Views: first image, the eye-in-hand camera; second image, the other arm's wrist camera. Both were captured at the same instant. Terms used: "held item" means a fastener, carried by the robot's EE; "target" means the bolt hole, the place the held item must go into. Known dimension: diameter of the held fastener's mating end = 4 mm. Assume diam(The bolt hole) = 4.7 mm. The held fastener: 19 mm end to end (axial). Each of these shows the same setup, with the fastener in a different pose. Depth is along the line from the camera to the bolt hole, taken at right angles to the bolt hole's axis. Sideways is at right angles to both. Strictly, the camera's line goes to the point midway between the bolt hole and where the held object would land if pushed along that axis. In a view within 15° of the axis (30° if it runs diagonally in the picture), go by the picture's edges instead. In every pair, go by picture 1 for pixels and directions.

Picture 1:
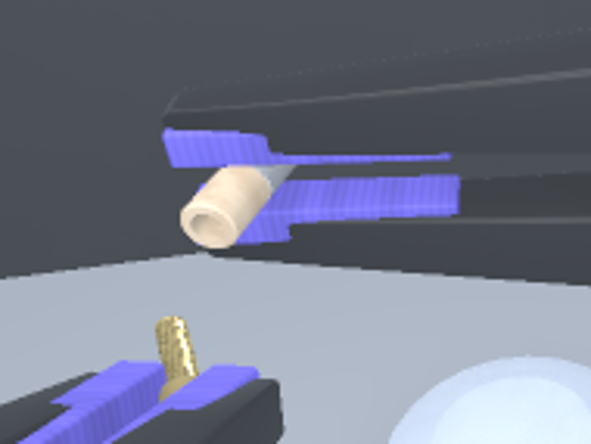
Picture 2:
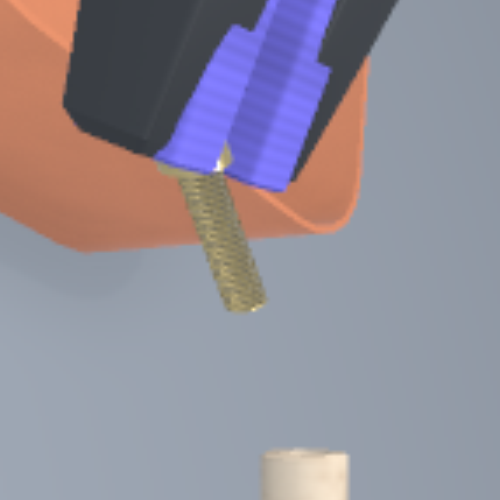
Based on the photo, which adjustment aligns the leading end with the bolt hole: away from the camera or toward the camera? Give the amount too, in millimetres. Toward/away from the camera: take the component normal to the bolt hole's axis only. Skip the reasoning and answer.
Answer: 4 mm toward

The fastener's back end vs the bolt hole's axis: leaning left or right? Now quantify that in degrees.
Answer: 24° right

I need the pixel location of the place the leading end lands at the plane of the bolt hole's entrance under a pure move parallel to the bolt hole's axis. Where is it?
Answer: (221, 263)

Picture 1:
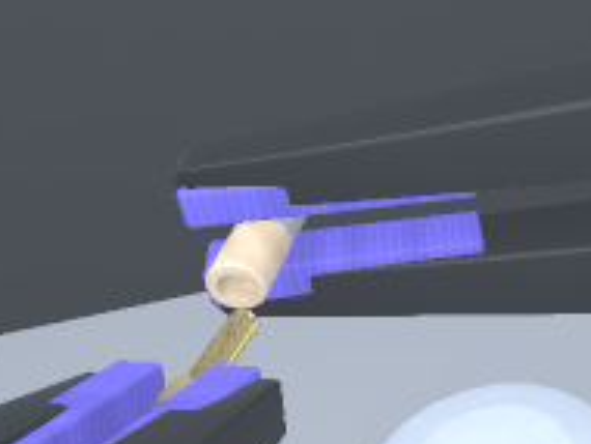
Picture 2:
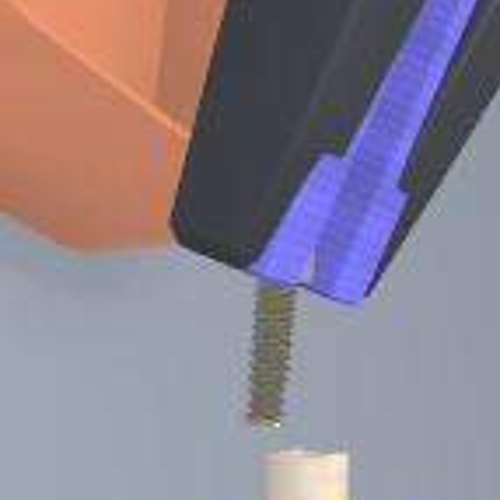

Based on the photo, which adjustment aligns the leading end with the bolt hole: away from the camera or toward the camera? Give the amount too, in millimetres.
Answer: 2 mm toward

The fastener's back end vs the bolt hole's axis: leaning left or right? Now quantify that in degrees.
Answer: 5° left

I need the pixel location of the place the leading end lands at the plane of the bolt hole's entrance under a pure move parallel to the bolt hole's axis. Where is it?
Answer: (252, 308)

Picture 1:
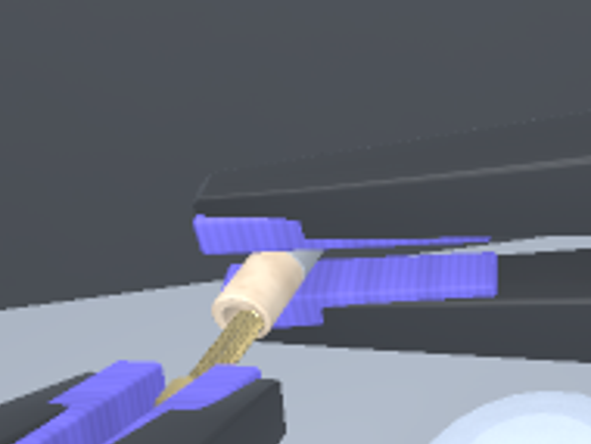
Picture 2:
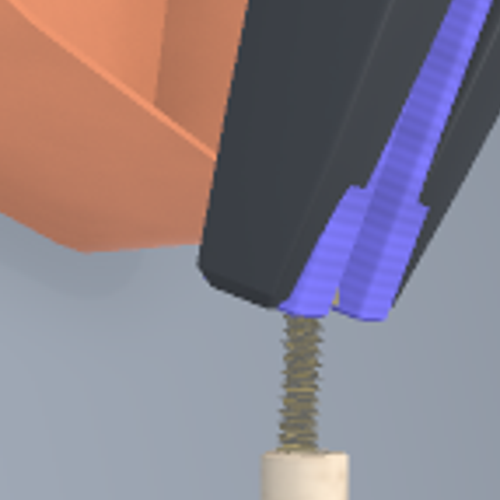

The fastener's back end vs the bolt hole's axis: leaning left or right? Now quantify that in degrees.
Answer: 1° left

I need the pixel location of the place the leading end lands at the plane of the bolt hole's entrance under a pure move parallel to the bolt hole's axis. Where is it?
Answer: (251, 319)

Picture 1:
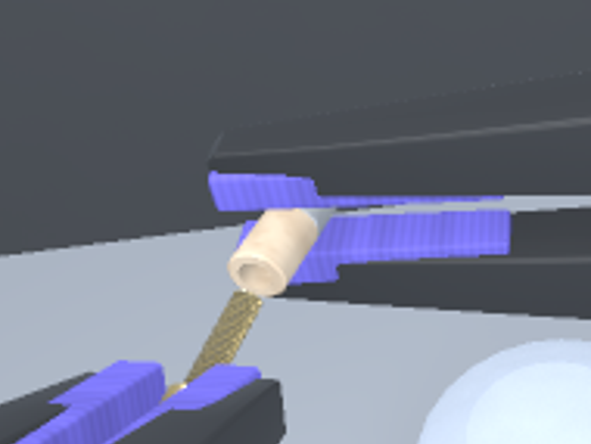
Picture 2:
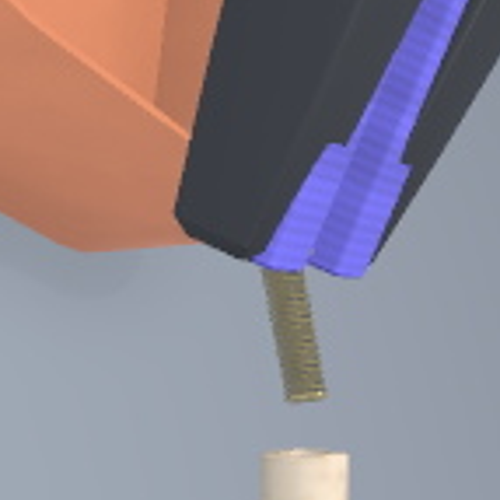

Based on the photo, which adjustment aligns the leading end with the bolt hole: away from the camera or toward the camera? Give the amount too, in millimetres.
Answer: 2 mm away

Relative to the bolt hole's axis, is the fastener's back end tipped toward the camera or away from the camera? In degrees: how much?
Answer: 15° away

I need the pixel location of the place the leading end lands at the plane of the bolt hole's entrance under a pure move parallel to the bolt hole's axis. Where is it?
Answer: (266, 272)

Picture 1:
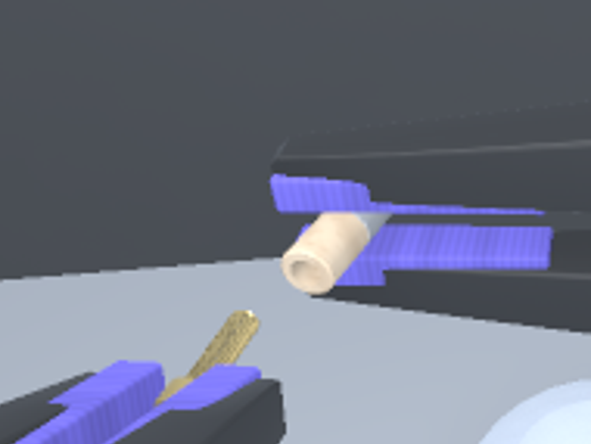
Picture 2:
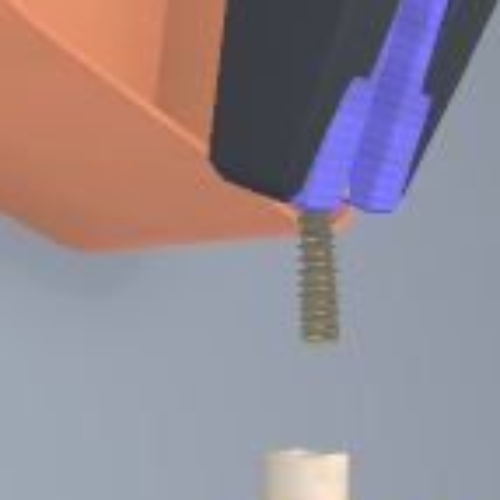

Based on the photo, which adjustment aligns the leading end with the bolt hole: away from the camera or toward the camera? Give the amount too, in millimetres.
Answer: 2 mm toward

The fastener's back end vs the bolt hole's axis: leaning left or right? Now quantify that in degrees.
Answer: 5° right

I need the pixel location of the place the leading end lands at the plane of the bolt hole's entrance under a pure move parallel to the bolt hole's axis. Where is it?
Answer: (288, 272)
